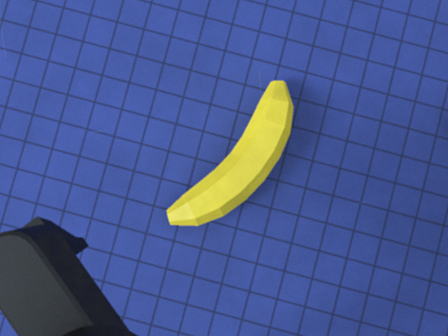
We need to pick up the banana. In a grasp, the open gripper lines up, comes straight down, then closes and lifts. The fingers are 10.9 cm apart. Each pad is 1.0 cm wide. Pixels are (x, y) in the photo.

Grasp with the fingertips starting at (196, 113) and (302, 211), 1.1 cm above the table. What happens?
It's held firmly, and lifts cleanly.
